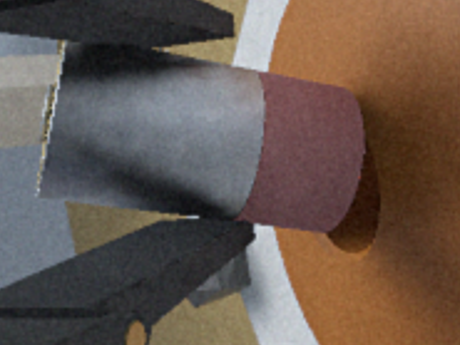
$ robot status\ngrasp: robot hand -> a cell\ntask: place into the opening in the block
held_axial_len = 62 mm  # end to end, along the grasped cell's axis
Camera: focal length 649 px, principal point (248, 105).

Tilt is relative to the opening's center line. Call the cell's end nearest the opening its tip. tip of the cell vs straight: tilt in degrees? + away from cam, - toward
-4°
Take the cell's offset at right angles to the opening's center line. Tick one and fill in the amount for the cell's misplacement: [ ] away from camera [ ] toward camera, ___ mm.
Toward camera, 8.8 mm
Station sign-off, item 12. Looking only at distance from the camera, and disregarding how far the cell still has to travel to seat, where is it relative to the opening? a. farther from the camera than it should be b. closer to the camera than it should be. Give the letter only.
b
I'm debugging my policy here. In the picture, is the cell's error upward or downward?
Upward
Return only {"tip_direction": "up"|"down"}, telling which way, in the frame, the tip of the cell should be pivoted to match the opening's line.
{"tip_direction": "up"}
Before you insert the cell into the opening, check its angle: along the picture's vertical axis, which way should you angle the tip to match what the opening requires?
Up
